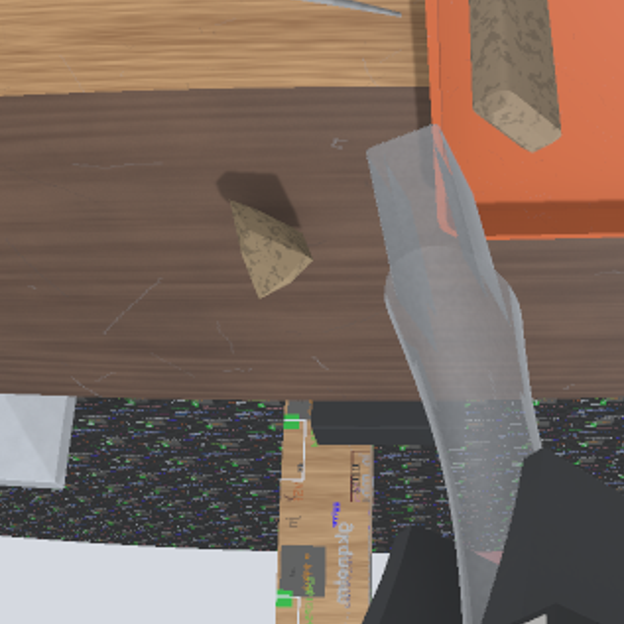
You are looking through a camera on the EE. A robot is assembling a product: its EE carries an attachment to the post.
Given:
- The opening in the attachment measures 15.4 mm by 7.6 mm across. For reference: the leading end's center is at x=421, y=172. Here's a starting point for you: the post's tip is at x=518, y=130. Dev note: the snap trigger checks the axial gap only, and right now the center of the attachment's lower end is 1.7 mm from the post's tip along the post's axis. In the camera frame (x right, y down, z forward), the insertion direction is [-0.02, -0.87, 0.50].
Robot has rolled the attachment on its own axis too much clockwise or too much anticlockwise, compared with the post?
clockwise

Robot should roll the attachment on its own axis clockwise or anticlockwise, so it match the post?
anticlockwise

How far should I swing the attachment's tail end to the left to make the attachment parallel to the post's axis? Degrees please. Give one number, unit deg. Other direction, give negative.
+11

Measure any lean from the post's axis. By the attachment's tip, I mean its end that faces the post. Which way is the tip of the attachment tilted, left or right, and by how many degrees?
Left, 11 degrees

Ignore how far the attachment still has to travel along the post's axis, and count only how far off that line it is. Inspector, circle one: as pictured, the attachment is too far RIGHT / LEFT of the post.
Left

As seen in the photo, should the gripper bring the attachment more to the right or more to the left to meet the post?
It should bring it more to the right.

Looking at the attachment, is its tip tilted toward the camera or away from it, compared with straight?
away

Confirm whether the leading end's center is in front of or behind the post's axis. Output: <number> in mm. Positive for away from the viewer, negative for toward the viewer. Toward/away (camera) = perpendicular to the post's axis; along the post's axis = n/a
+7

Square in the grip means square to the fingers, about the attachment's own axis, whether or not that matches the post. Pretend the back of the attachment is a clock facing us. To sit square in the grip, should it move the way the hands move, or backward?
It should move backward, 31°.

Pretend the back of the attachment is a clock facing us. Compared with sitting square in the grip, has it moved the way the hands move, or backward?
It has moved the way the hands move, 31°.
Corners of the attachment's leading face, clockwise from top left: x=364, y=148, x=436, y=121, x=473, y=195, x=407, y=219
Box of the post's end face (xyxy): [484, 107, 551, 152]
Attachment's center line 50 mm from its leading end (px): x=500, y=487
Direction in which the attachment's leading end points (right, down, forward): [-0.22, -0.80, 0.56]
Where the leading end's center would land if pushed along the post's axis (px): x=421, y=163
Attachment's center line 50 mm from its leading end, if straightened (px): x=422, y=507
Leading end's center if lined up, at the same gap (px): x=519, y=140
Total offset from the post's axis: 16 mm
